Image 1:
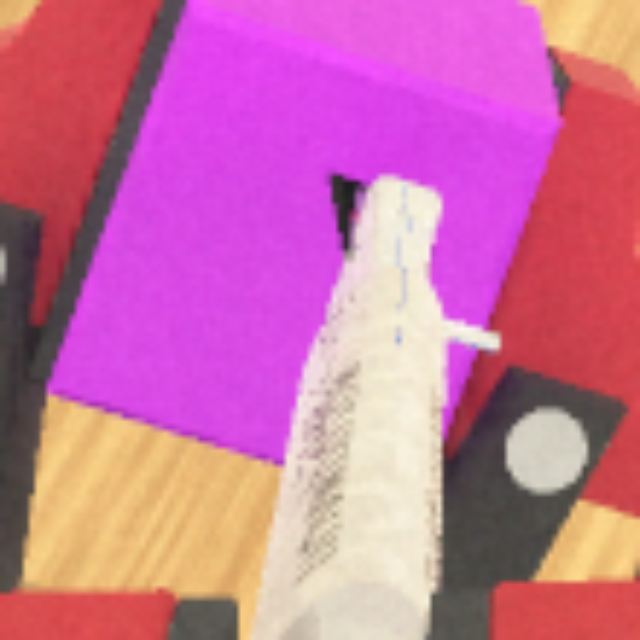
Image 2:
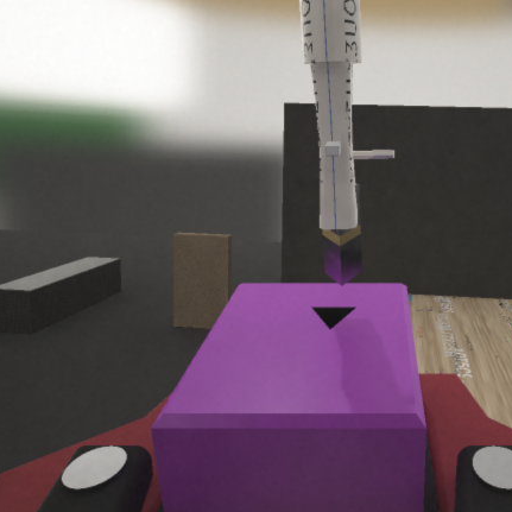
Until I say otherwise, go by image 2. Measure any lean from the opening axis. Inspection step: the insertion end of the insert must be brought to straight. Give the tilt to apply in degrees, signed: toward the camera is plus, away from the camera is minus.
-2°

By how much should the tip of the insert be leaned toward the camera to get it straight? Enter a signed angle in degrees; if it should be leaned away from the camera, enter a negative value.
-2°

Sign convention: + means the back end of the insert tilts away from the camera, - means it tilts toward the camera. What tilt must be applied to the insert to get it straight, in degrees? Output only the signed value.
-2

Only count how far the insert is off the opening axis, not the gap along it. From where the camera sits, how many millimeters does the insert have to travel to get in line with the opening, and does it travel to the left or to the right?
1.1 mm, to the left

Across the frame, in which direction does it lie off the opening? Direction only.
right

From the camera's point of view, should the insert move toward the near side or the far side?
Toward the near side.

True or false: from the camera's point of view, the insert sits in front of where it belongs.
False
